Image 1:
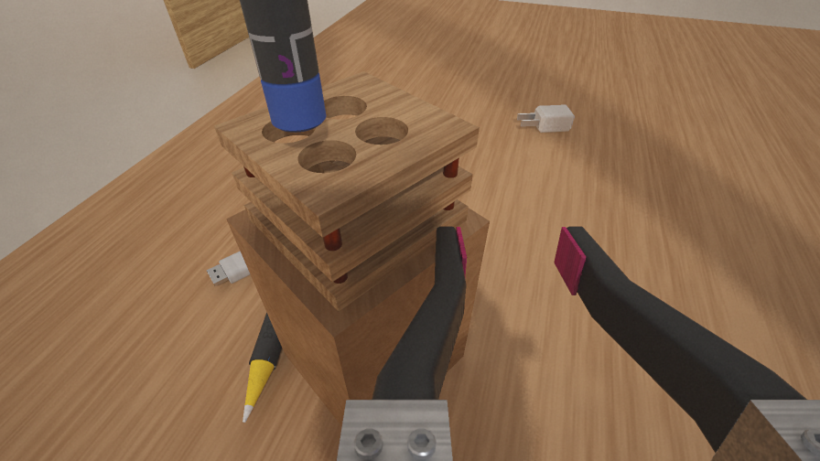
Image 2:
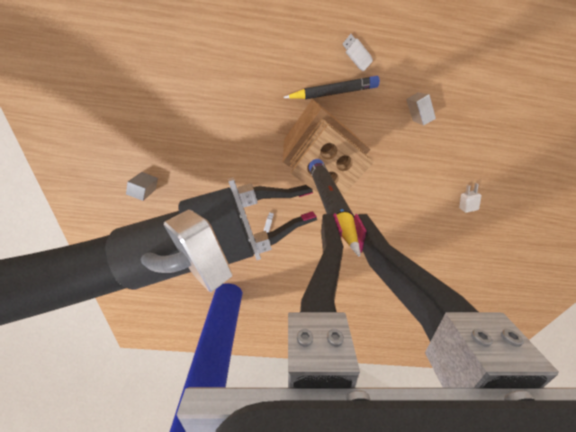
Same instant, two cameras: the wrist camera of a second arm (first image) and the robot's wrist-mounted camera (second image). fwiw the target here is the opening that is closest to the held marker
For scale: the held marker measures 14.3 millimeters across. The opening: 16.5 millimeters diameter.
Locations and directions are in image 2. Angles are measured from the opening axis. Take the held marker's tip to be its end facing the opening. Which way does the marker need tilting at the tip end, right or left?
Right

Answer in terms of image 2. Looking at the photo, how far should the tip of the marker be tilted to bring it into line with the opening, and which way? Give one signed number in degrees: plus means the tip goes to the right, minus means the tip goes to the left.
3.1°

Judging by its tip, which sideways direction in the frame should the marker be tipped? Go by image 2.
Right

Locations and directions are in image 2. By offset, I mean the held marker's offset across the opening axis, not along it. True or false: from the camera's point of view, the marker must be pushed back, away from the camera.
True

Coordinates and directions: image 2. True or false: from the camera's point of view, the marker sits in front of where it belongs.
True

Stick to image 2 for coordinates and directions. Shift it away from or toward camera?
Away
